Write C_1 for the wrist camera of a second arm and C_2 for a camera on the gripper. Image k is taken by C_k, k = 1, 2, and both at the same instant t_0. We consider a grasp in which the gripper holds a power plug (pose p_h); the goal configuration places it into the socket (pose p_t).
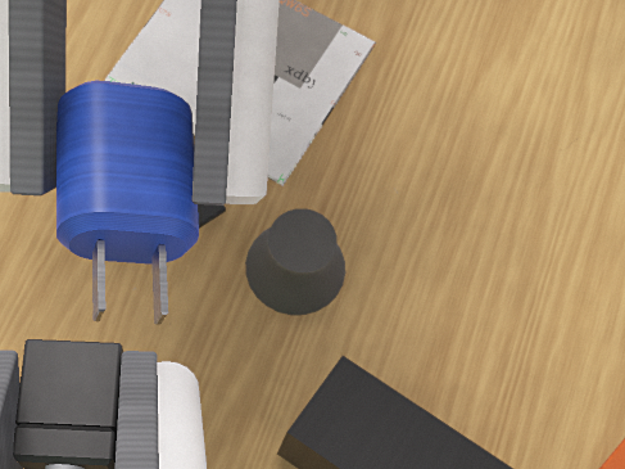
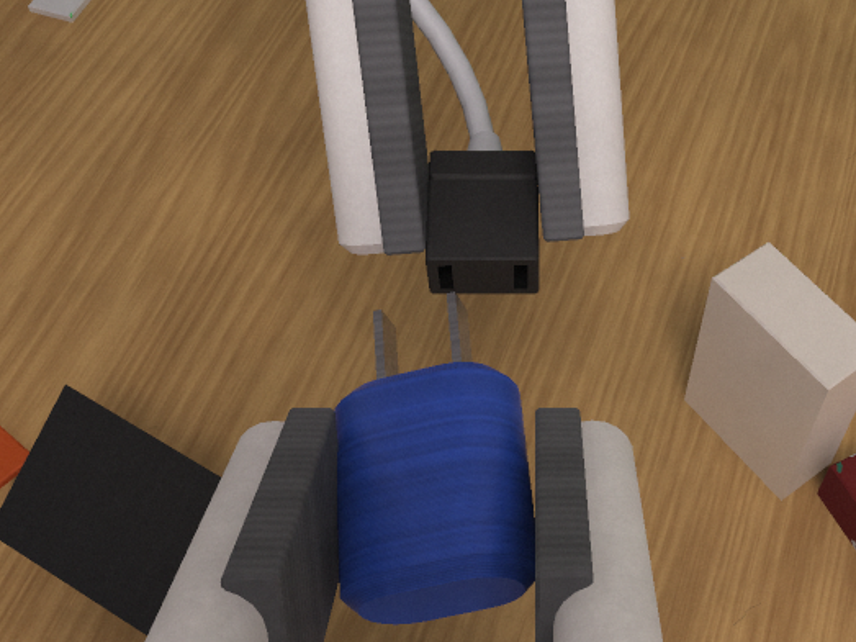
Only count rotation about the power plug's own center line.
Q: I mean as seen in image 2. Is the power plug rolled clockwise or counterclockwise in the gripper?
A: Counterclockwise

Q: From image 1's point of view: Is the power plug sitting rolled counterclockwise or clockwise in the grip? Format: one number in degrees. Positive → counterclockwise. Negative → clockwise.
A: -16
